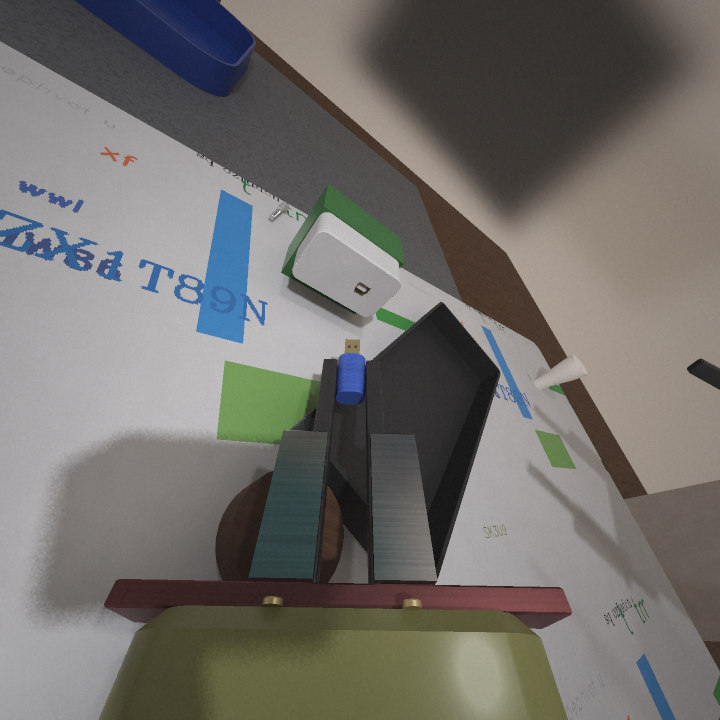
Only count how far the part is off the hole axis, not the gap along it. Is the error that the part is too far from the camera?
Yes
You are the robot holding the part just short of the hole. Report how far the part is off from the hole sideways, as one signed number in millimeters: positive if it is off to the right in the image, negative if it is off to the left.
-4.6 mm
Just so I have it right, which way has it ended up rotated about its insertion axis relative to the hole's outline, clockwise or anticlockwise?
Anticlockwise
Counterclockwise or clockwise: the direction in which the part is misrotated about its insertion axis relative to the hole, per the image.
counterclockwise
